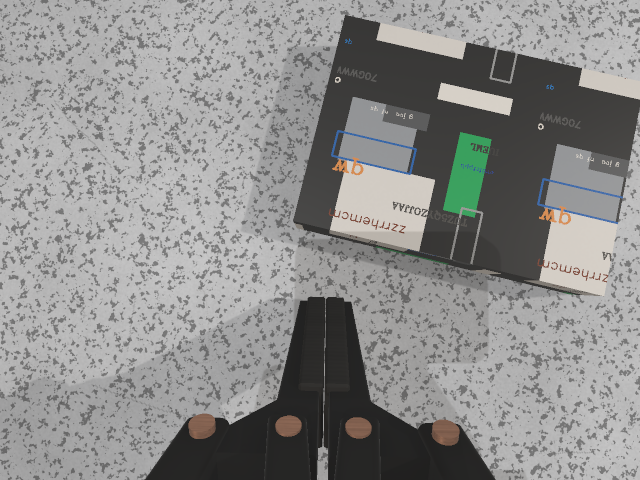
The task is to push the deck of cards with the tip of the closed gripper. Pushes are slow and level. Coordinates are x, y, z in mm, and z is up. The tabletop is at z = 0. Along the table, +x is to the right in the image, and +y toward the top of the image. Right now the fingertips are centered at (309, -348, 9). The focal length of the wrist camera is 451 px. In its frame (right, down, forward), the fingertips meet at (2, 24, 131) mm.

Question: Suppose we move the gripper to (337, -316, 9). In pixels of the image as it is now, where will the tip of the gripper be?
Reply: (418, 213)

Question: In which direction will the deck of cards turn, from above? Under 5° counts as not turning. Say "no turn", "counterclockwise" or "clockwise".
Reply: no turn
